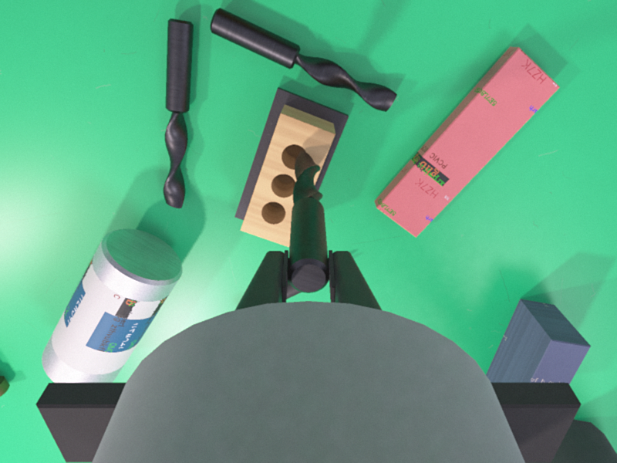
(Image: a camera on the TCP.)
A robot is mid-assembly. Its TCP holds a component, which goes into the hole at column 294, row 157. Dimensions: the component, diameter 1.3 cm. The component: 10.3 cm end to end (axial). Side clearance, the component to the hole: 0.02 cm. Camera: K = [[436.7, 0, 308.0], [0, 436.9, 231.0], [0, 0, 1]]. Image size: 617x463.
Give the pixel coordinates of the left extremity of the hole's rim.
[281, 157]

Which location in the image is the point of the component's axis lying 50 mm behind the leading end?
[307, 203]

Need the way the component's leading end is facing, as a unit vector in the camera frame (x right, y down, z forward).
[-0.01, -0.49, 0.87]

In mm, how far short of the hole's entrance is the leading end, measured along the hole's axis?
Hard to tell when looking along the axis: probably 0 to 18 mm. A side view would help.

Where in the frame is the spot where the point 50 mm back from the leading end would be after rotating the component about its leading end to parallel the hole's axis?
[305, 193]

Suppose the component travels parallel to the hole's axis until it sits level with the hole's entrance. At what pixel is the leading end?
[307, 160]

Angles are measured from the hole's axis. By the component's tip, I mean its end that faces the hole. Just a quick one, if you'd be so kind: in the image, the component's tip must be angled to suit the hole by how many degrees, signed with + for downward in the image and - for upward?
+5°

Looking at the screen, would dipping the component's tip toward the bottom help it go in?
Yes

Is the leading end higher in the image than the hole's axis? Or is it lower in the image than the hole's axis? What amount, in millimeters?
Lower, 1.7 mm

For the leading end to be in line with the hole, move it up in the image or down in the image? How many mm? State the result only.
Up, 1.7 mm

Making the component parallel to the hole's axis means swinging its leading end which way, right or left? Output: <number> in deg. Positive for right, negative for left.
1

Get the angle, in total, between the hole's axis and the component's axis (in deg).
5 degrees
